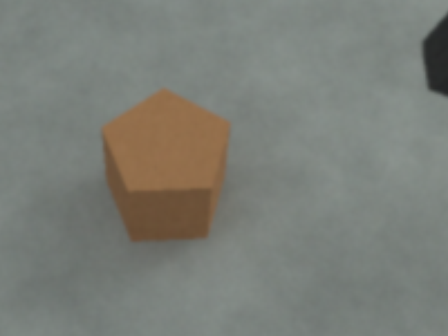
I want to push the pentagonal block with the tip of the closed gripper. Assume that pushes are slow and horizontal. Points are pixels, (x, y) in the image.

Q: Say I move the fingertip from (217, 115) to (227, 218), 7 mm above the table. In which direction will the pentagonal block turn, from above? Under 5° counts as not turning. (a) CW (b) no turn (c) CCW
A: a
